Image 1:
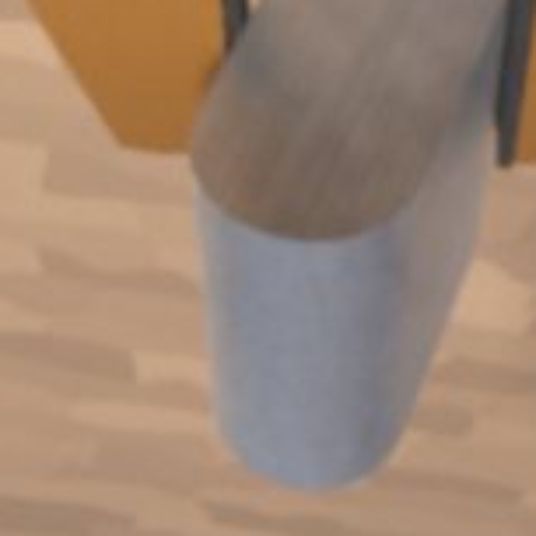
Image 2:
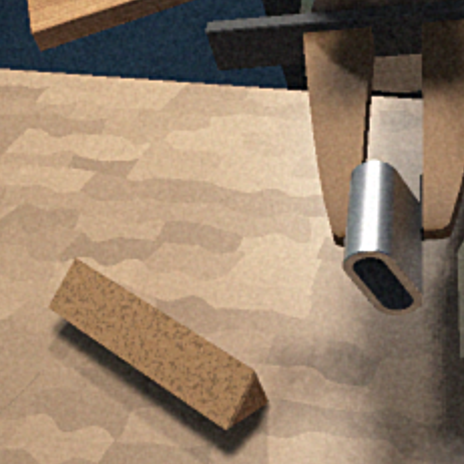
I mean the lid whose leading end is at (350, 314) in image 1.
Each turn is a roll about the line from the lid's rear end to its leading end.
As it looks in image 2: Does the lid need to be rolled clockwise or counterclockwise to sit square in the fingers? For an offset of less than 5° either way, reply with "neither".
Clockwise

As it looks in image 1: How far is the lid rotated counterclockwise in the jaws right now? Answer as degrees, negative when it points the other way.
-19.2

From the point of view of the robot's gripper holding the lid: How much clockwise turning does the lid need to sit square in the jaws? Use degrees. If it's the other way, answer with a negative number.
-19.2

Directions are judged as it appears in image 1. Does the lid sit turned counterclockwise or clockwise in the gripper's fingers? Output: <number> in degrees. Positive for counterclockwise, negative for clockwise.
-19.2
